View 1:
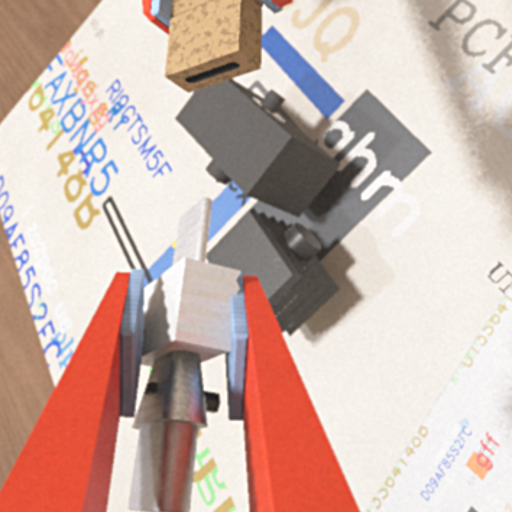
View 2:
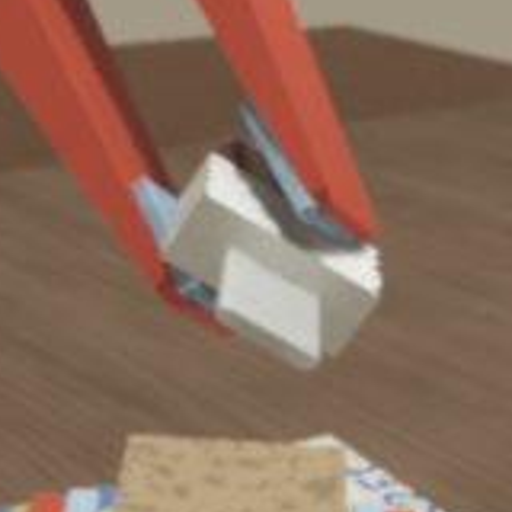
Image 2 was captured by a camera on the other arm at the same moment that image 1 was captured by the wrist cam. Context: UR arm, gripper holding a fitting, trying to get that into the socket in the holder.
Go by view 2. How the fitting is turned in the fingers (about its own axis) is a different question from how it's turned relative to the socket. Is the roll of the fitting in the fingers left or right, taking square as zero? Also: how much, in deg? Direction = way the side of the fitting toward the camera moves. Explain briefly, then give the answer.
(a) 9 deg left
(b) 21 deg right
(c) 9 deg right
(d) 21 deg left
Across its tip, its midline runs from [219, 311] to [314, 366]
Square in the fingers, that would run from [233, 298] to [300, 378]
So it's rolled about 21° left
=> d
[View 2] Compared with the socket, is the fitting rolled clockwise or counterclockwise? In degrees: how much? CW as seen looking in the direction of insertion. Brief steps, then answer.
Across its tip, its midline runs from [219, 311] to [314, 366]
Matched to the socket, that would run from [210, 335] to [323, 342]
So it's rolled about 30° counterclockwise
=> counterclockwise, 30 deg
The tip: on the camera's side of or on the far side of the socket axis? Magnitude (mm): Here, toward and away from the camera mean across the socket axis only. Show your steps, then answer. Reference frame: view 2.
View 2: tip at [267, 339], socket at [235, 481]
View 1: tip at [195, 209], socket at [211, 73]
Let g be the gap along the axis, d the offset away from view 2's camera, and s the offset to the right in view 2
s ≈ 1.8 mm
In view 2 it looks 14.6 mm out along the axis: 0.52 g - 0.85 d + 0.01 s = 14.6
In view 1 it looks 24.6 mm out along the axis: 0.85 g + 0.39 d + 0.34 s = 24.6
Solving: g = 28.2 mm, d = 0.1 mm
=> far side, 0.1 mm
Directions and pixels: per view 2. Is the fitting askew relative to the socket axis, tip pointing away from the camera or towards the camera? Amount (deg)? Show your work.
Tip at [267, 339]
30 mm back along its center line: [274, 212]
If it were straight, that would be at [275, 230]
The difference has a component of 18.4 px towards the camera
At about 7.62 px/mm, that's 18.4 / 7.62 = 2.4 mm
Its back end leans asin(2.4 / 30) = 5° that way, so its tip points away from the camera
=> away, 5 deg
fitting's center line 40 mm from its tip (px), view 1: [163, 461]
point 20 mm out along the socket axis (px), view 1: [205, 165]
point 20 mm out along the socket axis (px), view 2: [246, 372]
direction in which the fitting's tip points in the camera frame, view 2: [-0.04, 0.40, -0.92]
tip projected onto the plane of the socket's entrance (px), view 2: [256, 484]
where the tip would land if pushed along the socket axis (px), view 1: [205, 75]
